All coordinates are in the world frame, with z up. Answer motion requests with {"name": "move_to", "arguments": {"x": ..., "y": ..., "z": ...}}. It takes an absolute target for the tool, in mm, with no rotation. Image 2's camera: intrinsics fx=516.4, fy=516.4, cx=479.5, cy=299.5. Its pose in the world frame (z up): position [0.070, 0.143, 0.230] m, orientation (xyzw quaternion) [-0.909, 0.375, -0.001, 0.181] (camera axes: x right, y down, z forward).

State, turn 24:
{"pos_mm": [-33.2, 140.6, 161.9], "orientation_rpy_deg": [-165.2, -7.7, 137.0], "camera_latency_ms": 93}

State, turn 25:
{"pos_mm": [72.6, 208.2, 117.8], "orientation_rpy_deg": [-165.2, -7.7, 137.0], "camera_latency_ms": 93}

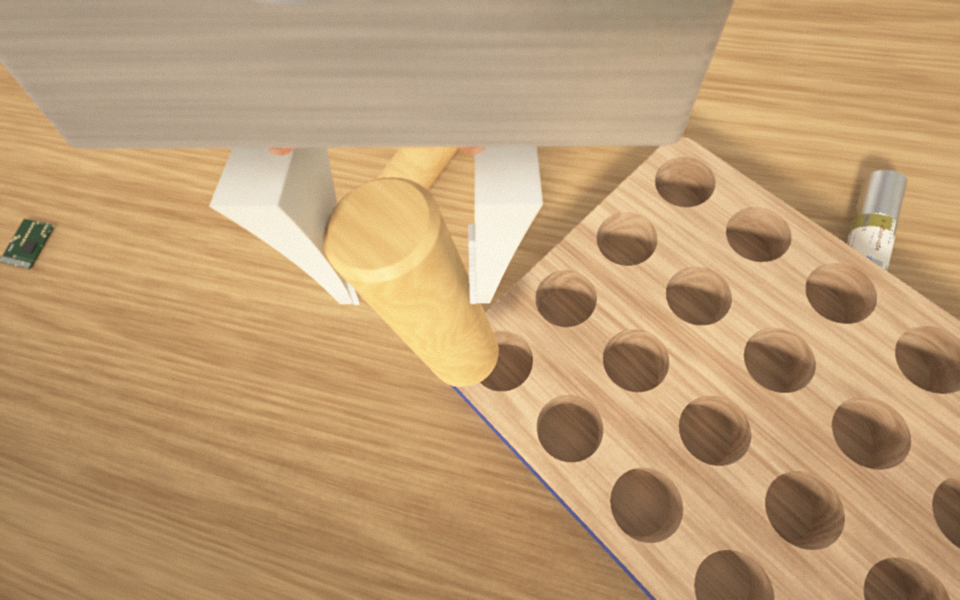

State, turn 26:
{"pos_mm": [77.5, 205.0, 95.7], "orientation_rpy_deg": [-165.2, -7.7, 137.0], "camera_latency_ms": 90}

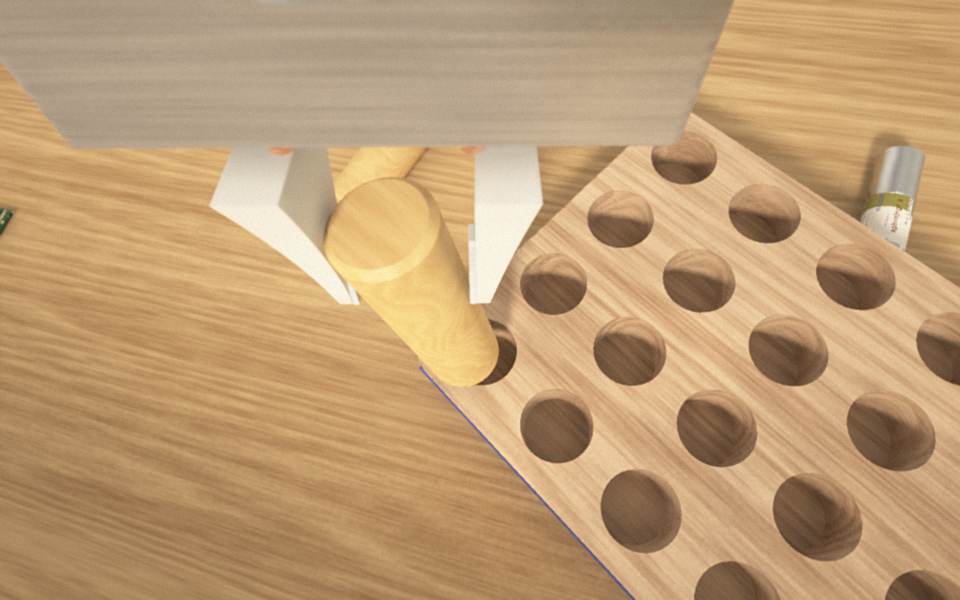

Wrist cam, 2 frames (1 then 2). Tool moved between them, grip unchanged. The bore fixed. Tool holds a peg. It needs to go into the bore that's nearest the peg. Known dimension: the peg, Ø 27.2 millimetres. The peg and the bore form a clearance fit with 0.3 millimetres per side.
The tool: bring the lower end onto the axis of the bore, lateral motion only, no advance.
{"name": "move_to", "arguments": {"x": 83.7, "y": 202.7, "z": 95.7}}
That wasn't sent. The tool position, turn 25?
[72.6, 208.2, 117.8]
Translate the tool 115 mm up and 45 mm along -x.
{"name": "move_to", "arguments": {"x": 32.5, "y": 205.0, "z": 210.7}}
